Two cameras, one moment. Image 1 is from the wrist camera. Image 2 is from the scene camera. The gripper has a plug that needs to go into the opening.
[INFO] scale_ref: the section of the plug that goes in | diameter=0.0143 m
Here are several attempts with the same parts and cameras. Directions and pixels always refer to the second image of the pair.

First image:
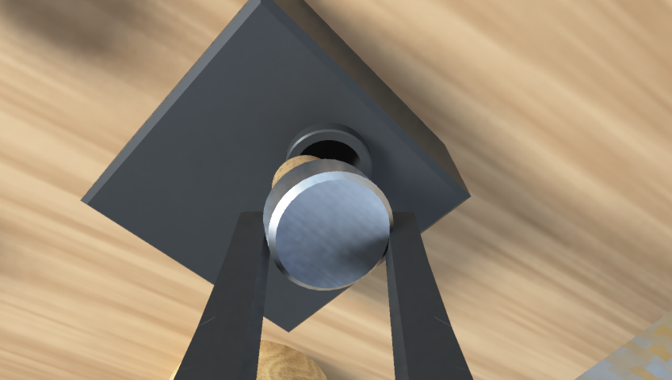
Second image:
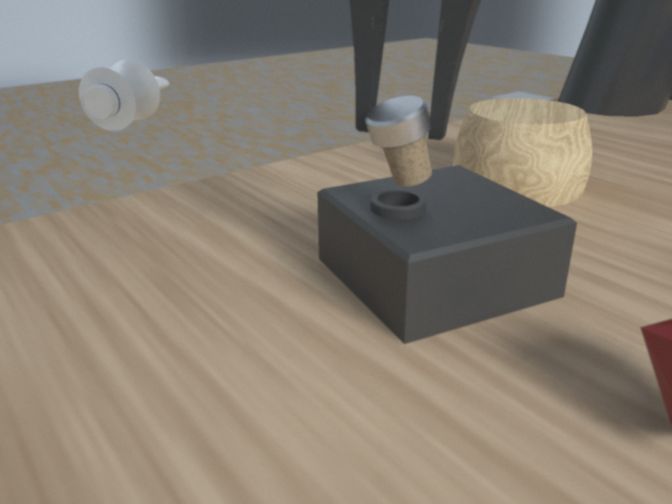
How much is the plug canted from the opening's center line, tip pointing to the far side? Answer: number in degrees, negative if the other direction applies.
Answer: +10

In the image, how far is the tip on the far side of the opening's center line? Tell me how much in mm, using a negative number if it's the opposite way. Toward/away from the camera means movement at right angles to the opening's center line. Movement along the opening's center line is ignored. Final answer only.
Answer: -2.6

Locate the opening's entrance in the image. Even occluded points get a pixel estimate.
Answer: (398, 198)

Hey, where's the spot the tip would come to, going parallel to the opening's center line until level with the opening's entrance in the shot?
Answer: (411, 201)

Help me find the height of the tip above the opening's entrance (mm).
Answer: 9.3 mm

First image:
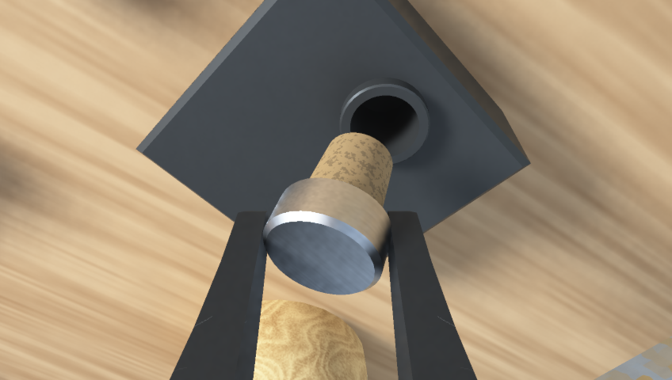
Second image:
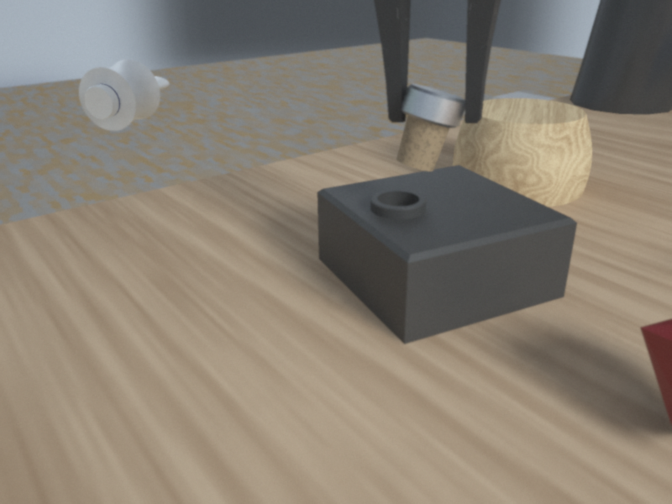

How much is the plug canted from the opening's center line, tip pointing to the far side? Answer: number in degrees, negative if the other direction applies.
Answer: -7

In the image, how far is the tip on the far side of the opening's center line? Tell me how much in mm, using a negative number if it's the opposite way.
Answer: -0.4

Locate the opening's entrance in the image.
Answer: (398, 198)

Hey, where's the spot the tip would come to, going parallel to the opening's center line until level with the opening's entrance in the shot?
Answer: (413, 199)

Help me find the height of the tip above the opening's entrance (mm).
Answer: 12.6 mm

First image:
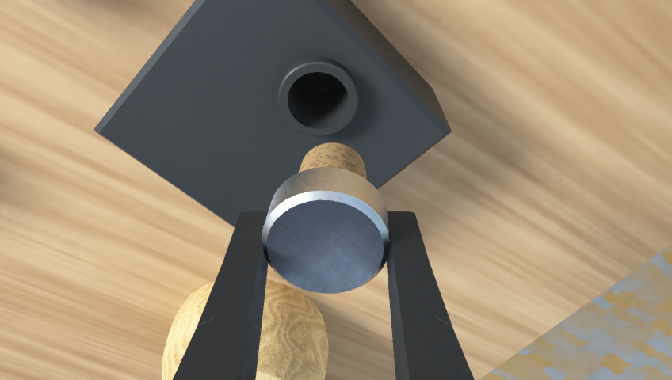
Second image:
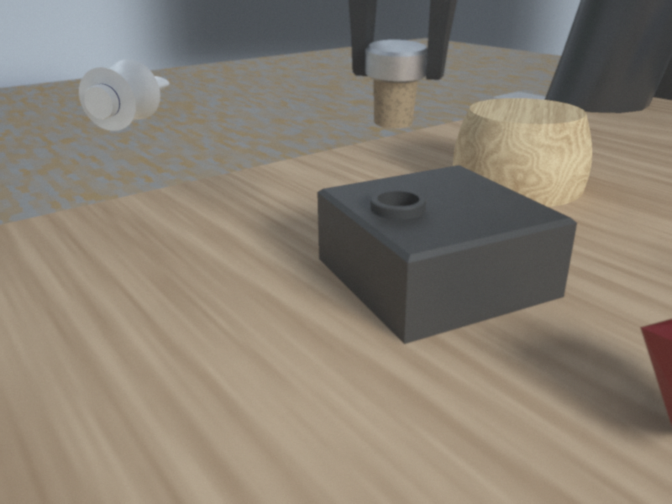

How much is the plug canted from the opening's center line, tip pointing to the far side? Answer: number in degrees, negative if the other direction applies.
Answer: +5

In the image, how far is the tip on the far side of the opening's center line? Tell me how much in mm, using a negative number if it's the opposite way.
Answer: +4.6

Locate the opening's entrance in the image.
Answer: (398, 198)

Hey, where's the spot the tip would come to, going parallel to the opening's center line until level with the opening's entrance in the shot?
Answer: (390, 193)

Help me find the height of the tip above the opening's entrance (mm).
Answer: 25.8 mm
